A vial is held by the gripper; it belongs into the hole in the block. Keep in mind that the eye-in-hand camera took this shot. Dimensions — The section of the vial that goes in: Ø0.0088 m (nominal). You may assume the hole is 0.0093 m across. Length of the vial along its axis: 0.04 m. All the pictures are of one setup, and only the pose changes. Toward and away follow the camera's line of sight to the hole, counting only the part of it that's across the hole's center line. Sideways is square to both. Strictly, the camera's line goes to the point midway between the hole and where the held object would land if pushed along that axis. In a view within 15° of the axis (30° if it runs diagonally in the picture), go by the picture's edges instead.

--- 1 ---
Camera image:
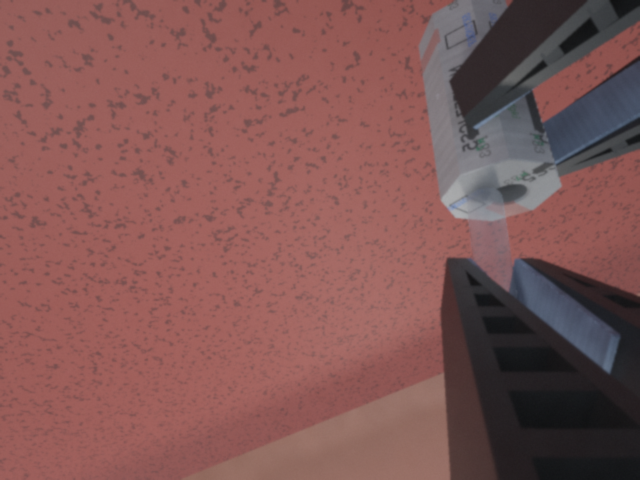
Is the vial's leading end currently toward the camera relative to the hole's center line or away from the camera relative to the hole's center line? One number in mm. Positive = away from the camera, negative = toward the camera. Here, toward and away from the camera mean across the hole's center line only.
-3.0

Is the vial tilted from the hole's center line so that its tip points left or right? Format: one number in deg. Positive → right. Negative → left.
3

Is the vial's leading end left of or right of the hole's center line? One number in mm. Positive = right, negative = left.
-5.9
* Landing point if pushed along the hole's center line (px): (483, 194)
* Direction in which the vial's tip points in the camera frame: [0.06, -0.90, 0.43]

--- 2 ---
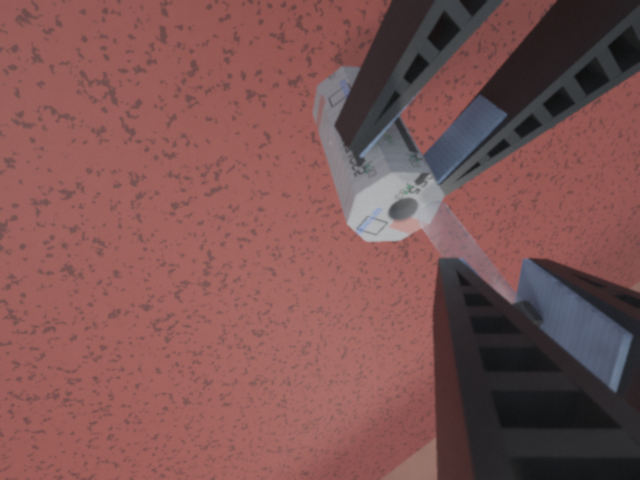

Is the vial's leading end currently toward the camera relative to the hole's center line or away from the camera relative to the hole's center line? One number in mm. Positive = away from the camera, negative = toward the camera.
-4.5

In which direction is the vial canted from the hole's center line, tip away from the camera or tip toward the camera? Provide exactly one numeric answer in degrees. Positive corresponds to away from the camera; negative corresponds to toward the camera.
-5

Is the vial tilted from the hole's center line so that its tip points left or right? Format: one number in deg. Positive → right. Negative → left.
-8

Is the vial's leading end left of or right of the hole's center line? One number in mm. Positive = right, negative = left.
6.6
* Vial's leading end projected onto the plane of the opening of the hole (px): (420, 191)
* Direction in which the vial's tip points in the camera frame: [-0.34, -0.72, 0.60]

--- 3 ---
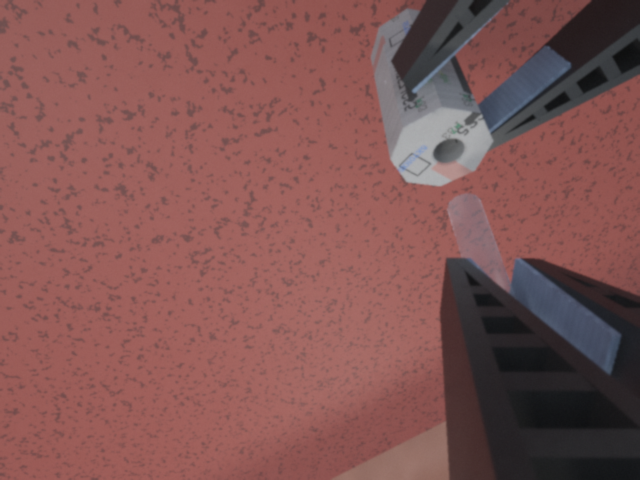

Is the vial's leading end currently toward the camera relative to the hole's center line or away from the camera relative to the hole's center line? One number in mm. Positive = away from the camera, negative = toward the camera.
1.4

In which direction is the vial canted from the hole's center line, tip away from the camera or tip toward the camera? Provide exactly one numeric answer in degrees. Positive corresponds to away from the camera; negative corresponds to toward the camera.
-4

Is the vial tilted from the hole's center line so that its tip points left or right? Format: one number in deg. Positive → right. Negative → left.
0

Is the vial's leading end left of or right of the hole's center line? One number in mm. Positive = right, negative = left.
-0.7
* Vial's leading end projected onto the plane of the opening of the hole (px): (447, 156)
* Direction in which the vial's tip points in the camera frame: [-0.06, -0.82, 0.57]

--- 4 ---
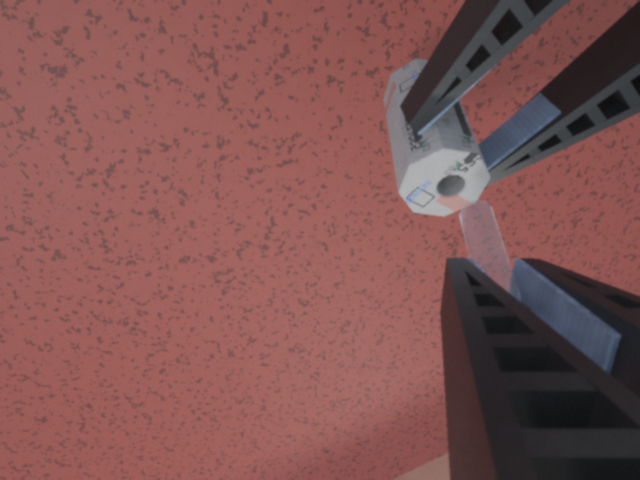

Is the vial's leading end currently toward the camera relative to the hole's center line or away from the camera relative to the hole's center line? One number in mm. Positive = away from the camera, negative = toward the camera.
-9.4

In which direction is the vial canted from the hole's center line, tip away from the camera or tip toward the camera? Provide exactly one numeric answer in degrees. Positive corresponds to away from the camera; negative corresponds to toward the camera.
2

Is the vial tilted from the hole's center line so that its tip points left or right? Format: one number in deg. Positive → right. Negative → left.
2

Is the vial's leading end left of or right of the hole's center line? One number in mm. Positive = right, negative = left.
4.5
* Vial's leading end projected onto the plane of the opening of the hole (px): (458, 161)
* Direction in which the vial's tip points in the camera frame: [0.06, -0.74, 0.67]

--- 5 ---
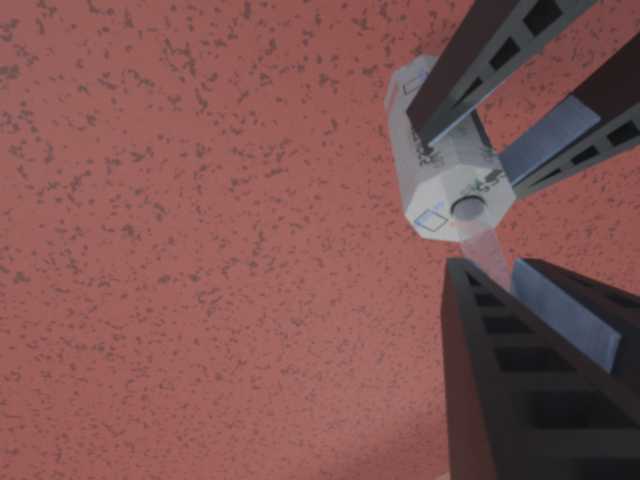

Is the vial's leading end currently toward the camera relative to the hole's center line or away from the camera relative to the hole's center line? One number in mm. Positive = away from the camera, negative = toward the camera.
0.0

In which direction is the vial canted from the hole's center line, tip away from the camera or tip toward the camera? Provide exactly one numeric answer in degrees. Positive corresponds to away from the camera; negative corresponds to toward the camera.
0

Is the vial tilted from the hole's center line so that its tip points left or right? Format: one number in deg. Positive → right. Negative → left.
0

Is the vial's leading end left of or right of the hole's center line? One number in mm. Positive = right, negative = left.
0.0
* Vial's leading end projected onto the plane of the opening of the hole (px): (468, 208)
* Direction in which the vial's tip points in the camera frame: [0.00, -0.76, 0.65]

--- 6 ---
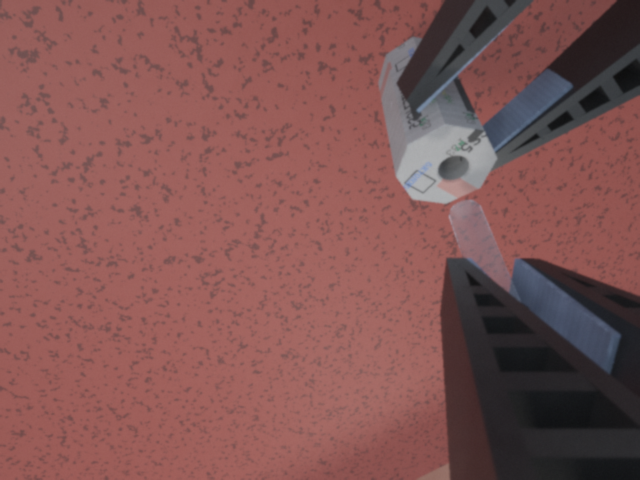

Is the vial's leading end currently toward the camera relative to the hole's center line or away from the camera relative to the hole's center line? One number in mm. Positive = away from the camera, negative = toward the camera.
1.3

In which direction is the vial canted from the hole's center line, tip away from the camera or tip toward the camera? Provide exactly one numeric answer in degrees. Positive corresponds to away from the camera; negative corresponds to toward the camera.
-1

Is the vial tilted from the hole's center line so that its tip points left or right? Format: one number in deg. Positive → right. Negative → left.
-1

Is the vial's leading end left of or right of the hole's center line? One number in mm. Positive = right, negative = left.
-0.9
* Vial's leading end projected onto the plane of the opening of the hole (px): (451, 173)
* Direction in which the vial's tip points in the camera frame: [-0.03, -0.74, 0.67]

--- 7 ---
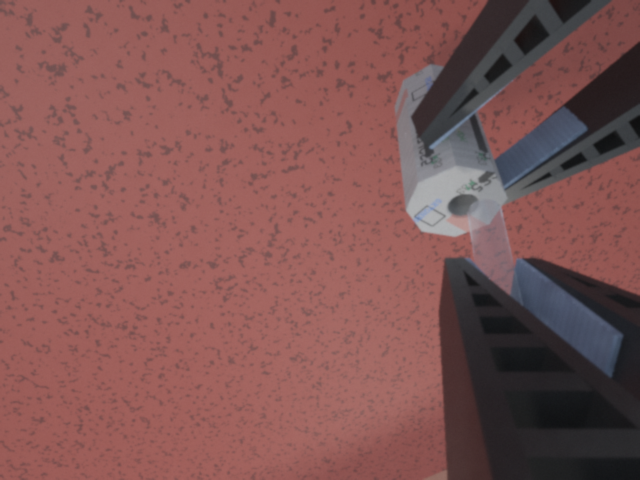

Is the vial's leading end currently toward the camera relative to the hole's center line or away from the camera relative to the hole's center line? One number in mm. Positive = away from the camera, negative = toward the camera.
-6.4

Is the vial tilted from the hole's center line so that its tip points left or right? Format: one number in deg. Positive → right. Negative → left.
4

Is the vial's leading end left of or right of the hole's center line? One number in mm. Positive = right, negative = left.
5.2
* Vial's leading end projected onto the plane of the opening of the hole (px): (477, 186)
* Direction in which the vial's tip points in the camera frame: [0.12, -0.75, 0.65]

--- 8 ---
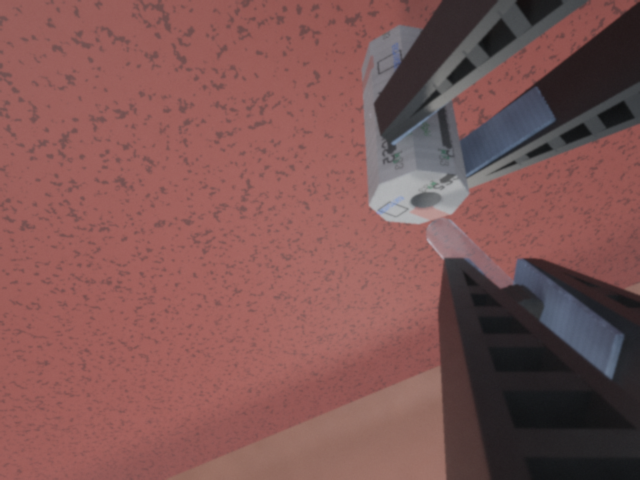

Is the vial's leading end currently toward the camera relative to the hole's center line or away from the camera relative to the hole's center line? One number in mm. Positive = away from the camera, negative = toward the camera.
-1.1

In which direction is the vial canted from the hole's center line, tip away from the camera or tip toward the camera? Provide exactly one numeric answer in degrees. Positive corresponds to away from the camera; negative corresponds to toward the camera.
28

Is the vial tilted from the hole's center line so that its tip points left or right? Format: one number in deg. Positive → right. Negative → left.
-21

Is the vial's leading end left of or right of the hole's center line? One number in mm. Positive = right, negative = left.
2.6
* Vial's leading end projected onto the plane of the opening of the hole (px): (434, 198)
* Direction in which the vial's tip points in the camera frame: [-0.20, -0.50, 0.84]
